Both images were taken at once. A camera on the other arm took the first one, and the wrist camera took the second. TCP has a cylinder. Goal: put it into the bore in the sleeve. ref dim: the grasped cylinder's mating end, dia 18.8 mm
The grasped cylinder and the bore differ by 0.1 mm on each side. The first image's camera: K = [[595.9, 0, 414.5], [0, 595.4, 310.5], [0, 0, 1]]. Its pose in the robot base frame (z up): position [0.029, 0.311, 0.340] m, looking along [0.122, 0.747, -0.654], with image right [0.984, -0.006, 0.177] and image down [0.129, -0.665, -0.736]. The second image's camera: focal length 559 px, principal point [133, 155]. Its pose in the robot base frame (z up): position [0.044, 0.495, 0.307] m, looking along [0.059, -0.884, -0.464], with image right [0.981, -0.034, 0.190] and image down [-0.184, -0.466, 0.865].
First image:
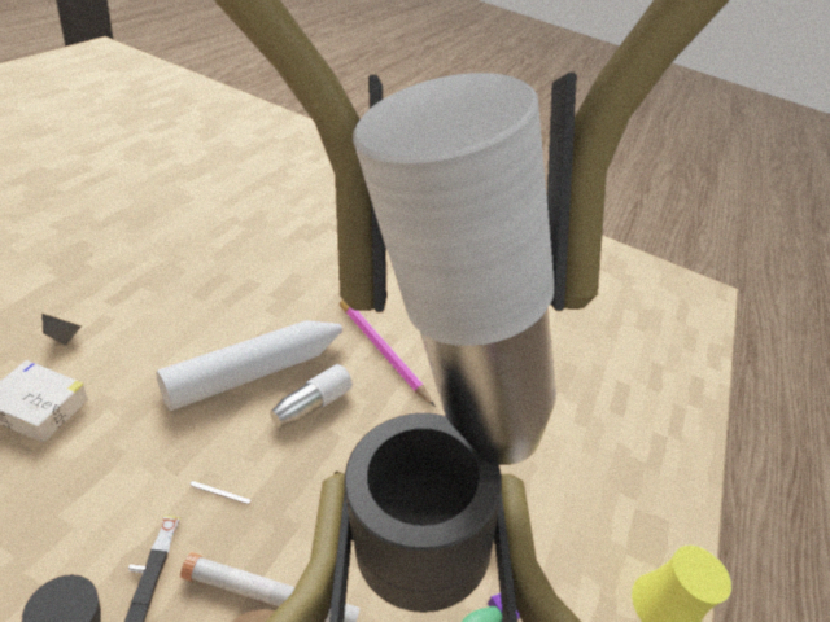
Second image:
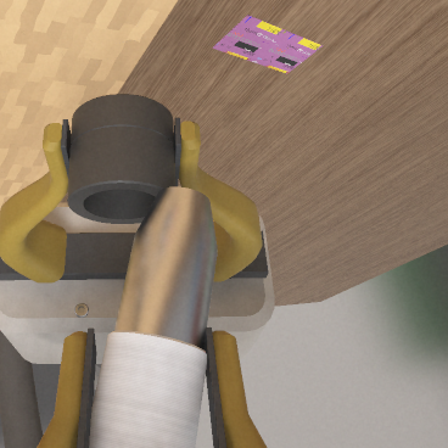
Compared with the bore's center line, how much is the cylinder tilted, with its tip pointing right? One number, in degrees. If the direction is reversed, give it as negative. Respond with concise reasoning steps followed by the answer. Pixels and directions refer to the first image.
Tip at [506, 435]
50 mm back along its center line: [458, 190]
If it were straight, that would be at [543, 182]
The difference has a component of 84.8 px left
At about 8.32 px/mm, that's 84.8 / 8.32 = 10.2 mm
Its tail end leans asin(10.2 / 50) = 12° that way, so its tip points right
Final answer: 12
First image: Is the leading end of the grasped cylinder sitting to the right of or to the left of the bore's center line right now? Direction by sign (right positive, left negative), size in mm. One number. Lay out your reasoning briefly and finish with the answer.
Tip at [506, 435], bore at [422, 473]
Gap along the axis ≈ 1.4 mm
Pushed straight in, it lands at [505, 440]
Its miss has a component of 79.7 px right
Scale that way ≈ 5.79 px/mm
Offset = 79.7 / 5.79 = 13.8 mm
Final answer: 13.8
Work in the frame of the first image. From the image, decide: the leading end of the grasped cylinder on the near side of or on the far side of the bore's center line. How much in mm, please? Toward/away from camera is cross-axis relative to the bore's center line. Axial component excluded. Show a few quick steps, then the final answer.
The first image: tip at [506, 435], bore at [422, 473]
The second image: tip at [183, 198], bore at [122, 205]
Let g be the gap along the axis, d the offset away from the first image's camera, and s the offset to the right in the first image
s ≈ 13.8 mm
In the first image it looks 6.5 mm out along the axis: 0.55 g + 0.83 d - 0.1 s = 6.5
In the second image it looks -1.6 mm out along the axis: 0.92 g - 0.39 d + 0.03 s = -1.6
Solving: g = 1.4 mm, d = 8.5 mm
Final answer: 8.5 mm to the far side
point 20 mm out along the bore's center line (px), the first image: [422, 396]
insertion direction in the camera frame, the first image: [0.01, 0.75, 0.67]
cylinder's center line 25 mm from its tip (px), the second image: [164, 305]
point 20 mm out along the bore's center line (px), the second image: [121, 286]
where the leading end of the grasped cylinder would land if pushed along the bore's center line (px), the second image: [183, 193]
